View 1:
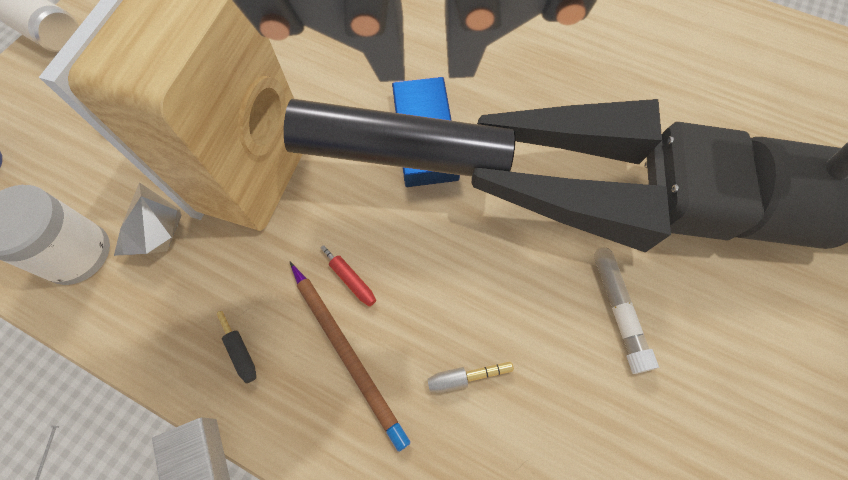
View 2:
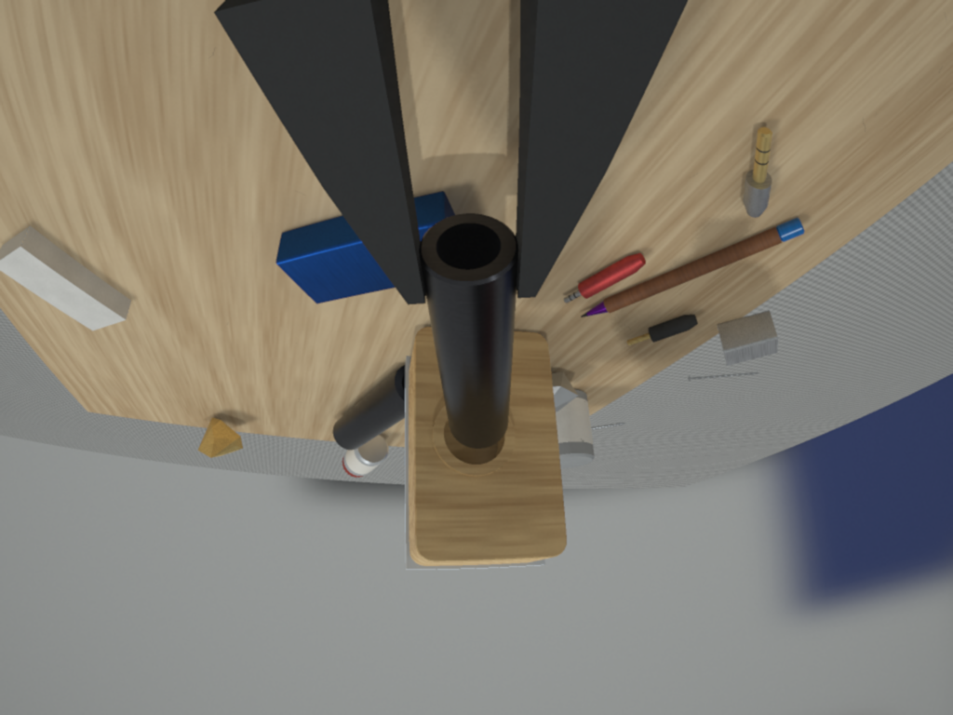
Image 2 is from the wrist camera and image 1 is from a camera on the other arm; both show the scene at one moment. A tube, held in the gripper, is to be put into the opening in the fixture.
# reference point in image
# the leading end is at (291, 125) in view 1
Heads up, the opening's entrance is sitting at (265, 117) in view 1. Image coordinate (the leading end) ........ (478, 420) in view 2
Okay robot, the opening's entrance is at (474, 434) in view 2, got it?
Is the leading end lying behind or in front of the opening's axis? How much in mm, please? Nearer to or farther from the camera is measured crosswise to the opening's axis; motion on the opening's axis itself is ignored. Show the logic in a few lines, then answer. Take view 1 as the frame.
View 1: leading end at (291, 125), opening at (265, 117)
View 2: leading end at (478, 420), opening at (474, 434)
Let g be the gap along the axis, d the offset away from view 1's camera, and s the offset downward in view 1
s ≈ 0.8 mm
In view 1 it looks 15.1 mm out along the axis: 0.88 g + 0.48 d = 15.1
In view 2 it looks -2.2 mm across the axis (right is positive): -0.9 d + 0.44 s = -2.2
Solving: g = 15.6 mm, d = 2.8 mm
Answer: 2.8 mm behind

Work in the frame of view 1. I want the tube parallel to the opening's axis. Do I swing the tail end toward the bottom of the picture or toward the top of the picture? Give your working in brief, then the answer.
Leading end at (291, 125)
50 mm back along its center line: (372, 136)
If it were straight, that would be at (367, 146)
The difference has a component of 10.8 px toward the top of the picture
At about 1.66 px/mm, that's 10.8 / 1.66 = 6.5 mm
Its tail end leans asin(6.5 / 50) = 7° that way, so its leading end points toward the bottom of the picture
Answer: down

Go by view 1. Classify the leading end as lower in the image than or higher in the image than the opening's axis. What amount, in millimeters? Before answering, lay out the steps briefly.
Leading end at (291, 125), opening at (265, 117)
Gap along the axis ≈ 15.6 mm
Pushed straight in, it lands at (267, 119)
Its miss has a component of 1.3 px toward the bottom of the picture
Scale that way ≈ 1.65 px/mm
Offset = 1.3 / 1.65 = 0.8 mm
Answer: 0.8 mm lower

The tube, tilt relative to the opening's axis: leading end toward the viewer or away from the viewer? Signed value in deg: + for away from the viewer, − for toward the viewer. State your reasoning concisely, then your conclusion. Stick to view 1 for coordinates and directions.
If it were straight, the tube would be seen about 64° from end-on
It's seen about 75° from end-on
Its tail end leans 75 - 64 = 11° away from the viewer, so its leading end points toward the viewer
Answer: -11
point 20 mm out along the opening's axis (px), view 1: (295, 125)
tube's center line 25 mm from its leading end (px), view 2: (477, 400)
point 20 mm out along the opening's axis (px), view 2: (481, 423)
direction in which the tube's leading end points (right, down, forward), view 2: [0.03, 0.52, 0.85]
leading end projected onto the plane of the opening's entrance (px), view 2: (473, 429)

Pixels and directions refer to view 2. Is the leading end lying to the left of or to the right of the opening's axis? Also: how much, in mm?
0.9 mm left

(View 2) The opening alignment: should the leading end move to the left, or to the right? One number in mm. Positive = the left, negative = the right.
-0.9
